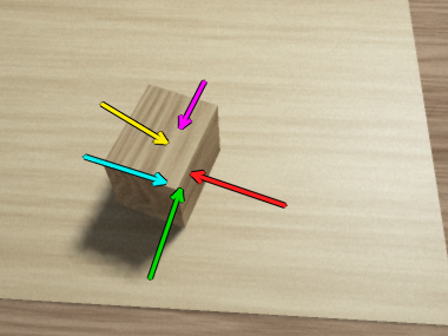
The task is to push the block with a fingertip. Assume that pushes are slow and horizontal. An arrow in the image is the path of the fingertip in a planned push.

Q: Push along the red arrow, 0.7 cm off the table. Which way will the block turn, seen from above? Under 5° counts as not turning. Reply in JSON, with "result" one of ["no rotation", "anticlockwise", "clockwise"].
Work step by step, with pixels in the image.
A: The push goes from [284, 205] to [192, 174].
In the image, it goes mostly left.
The center of mass is at [167, 156]. Projected to the push's height, it's at [169, 166].
The push's line passes through the center of mass.
Pushing left, through the center of mass, slides it with almost no turn.
Answer: {"result": "no rotation"}
